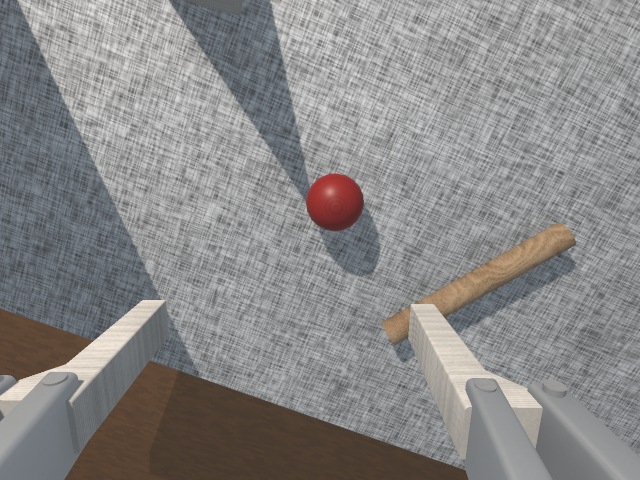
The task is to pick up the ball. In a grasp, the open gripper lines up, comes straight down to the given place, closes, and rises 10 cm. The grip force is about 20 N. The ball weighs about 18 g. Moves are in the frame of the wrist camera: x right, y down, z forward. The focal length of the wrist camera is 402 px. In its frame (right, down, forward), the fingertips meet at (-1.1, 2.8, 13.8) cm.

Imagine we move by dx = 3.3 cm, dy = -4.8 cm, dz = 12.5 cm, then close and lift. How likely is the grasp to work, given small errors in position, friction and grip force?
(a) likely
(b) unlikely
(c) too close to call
c

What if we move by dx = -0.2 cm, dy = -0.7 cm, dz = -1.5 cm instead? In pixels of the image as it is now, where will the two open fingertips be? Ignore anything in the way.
(142, 306) and (413, 310)

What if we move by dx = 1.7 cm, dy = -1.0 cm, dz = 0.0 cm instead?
(218, 287) and (460, 291)

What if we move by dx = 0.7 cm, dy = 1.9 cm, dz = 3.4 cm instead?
(214, 348) and (408, 351)

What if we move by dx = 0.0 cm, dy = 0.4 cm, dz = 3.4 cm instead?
(197, 313) and (391, 316)

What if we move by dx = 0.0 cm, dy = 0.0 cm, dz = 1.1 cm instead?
(179, 312) and (402, 315)

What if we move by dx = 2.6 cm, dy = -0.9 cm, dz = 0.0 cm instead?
(242, 292) and (484, 295)

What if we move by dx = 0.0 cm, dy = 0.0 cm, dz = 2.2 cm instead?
(188, 308) and (397, 311)

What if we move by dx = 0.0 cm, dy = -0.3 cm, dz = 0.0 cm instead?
(167, 308) and (409, 312)
